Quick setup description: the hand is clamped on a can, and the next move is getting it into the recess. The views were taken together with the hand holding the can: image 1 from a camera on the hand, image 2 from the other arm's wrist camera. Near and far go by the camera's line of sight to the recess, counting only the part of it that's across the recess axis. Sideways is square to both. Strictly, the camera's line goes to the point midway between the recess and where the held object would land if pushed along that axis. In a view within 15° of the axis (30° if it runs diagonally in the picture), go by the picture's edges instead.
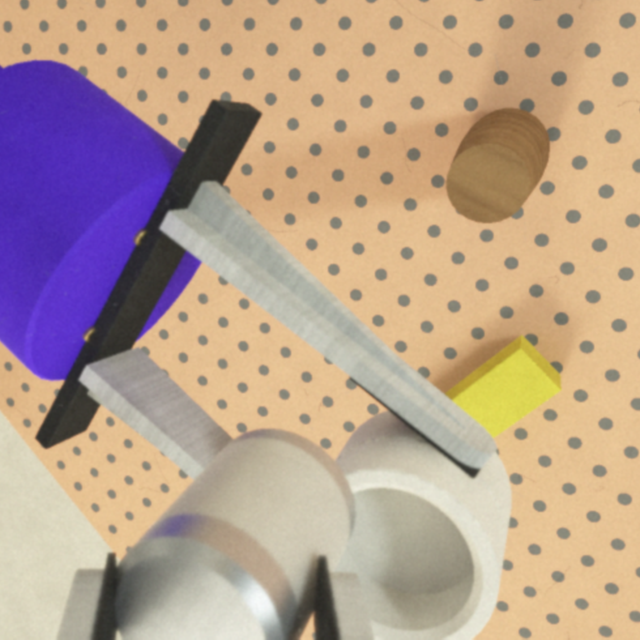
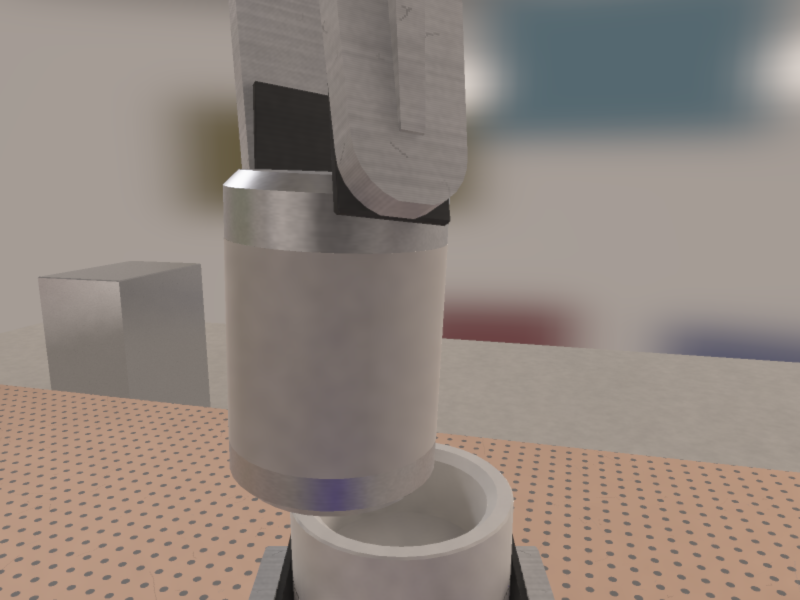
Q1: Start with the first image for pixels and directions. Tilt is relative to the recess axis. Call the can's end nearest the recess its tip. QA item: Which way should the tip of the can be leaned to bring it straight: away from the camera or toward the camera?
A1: The tip should be leaned 2° away from the camera.
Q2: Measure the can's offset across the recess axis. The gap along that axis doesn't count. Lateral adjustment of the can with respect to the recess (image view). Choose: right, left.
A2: Right
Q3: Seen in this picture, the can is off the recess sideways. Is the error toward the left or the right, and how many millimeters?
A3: Toward the left, 25.8 mm
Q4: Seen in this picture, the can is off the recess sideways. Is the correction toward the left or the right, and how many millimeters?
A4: Toward the right, 25.8 mm
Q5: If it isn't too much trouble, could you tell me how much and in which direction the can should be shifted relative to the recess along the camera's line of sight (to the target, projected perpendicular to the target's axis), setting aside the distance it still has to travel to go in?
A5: 14.1 mm away from the camera
